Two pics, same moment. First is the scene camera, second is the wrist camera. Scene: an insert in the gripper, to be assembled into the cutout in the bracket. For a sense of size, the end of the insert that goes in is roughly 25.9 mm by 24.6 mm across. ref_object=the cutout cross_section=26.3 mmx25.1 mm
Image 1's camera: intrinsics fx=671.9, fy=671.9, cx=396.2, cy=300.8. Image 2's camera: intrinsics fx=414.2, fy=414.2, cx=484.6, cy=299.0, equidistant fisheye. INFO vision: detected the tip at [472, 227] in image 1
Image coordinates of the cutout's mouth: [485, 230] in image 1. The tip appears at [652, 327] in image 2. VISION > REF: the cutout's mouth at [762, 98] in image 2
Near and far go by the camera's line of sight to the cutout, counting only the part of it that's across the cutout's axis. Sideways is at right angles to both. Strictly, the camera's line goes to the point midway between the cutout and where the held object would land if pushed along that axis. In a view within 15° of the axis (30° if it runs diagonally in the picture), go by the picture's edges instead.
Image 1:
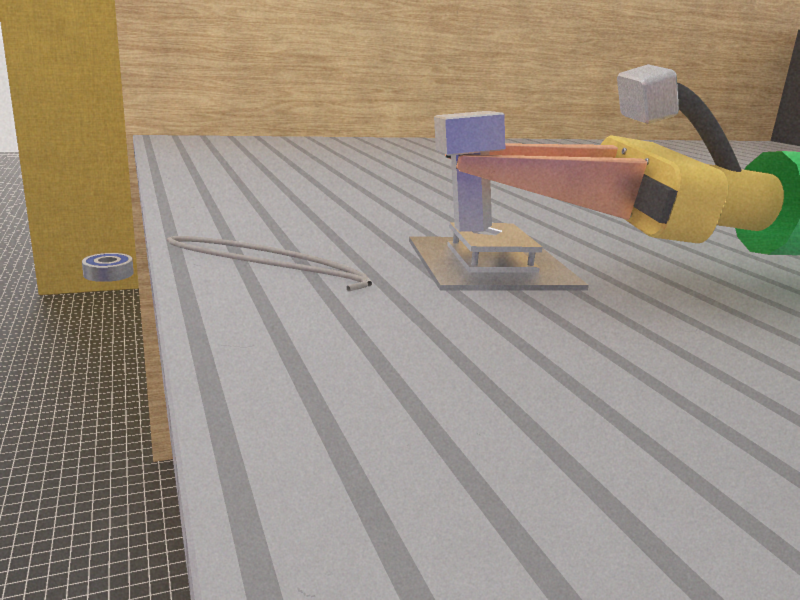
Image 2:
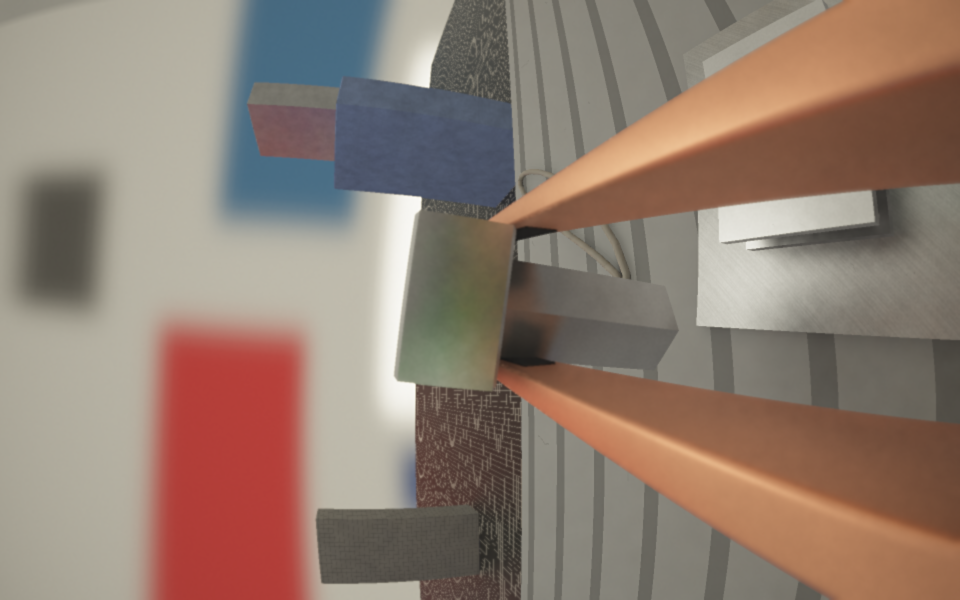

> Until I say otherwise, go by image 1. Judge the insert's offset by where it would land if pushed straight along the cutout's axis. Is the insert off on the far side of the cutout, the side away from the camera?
No
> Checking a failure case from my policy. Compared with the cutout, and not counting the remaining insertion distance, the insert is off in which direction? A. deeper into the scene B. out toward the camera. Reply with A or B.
B
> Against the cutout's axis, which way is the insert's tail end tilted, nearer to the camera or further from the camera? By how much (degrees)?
further, 2°
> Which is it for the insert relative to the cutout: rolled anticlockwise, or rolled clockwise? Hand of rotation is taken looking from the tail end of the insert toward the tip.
clockwise
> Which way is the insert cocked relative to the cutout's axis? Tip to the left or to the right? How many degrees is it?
right, 8°
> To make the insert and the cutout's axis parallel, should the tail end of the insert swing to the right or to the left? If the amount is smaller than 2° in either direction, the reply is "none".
right
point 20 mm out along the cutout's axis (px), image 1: [487, 206]
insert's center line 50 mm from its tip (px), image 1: [469, 154]
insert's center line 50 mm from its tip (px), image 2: [498, 307]
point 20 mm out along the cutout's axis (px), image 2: [723, 73]
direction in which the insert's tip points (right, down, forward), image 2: [0.97, 0.13, 0.20]
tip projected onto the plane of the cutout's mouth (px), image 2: [697, 328]
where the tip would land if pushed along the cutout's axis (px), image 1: [469, 257]
